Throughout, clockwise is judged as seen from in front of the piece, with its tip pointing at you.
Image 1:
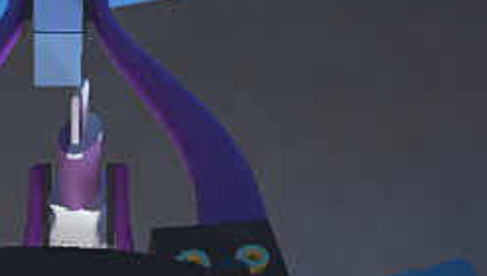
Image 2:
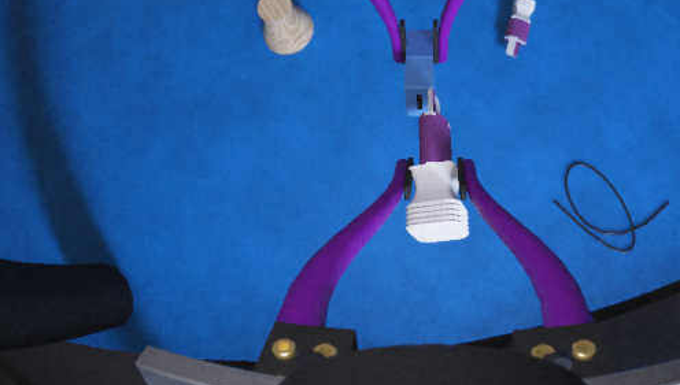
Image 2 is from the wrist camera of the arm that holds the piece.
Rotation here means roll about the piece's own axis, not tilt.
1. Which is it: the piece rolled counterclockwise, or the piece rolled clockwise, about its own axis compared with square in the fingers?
clockwise
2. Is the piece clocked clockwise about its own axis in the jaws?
yes
